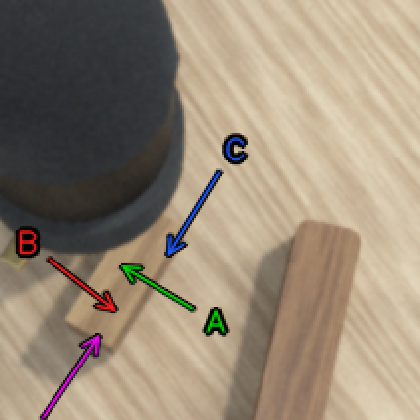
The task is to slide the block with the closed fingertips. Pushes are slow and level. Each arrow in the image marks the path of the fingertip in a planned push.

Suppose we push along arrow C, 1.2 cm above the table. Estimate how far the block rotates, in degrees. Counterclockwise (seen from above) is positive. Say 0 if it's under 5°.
-9
